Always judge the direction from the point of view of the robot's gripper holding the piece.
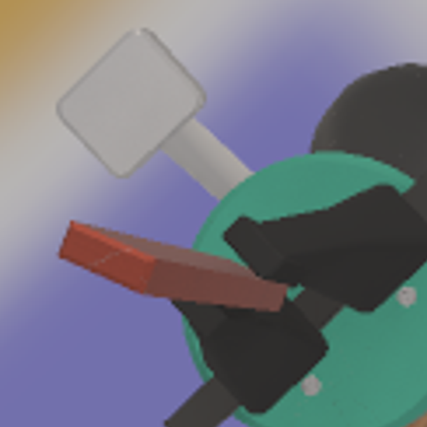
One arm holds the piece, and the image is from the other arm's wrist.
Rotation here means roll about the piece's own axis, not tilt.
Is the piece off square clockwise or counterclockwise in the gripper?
Clockwise
